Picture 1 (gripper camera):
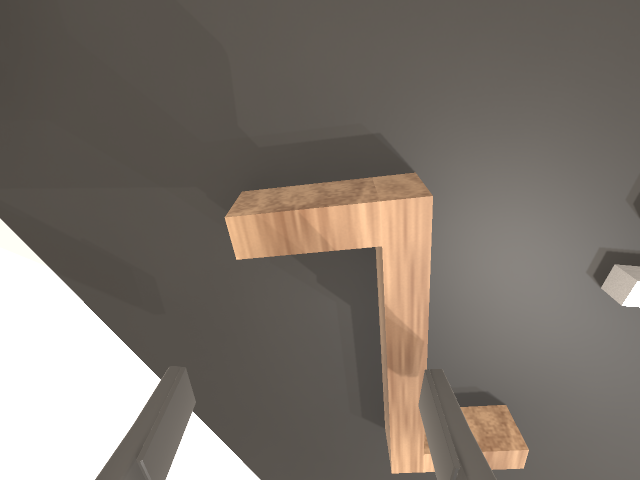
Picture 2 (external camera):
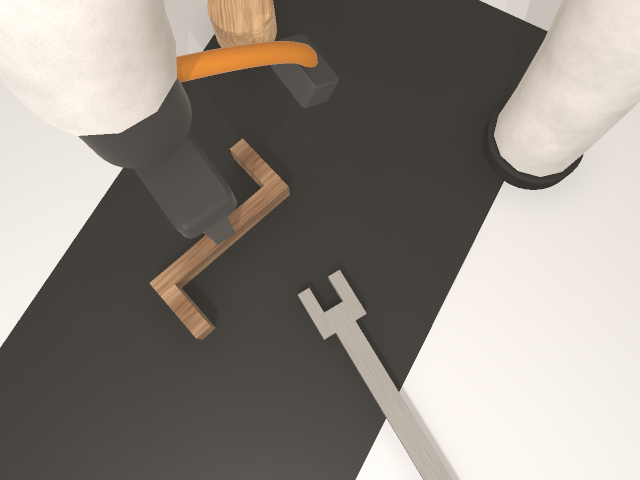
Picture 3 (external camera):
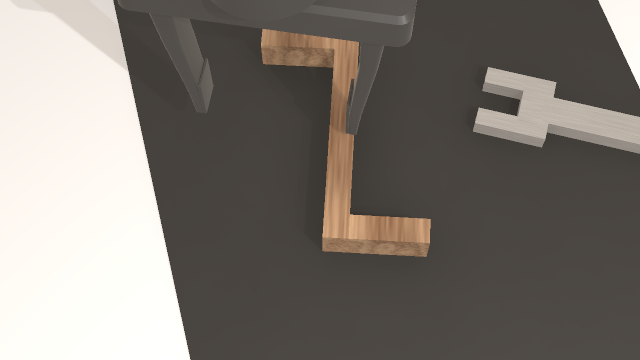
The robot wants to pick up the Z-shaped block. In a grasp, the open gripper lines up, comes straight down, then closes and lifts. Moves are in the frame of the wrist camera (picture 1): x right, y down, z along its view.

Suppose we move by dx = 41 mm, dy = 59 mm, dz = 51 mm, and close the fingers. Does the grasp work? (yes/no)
no
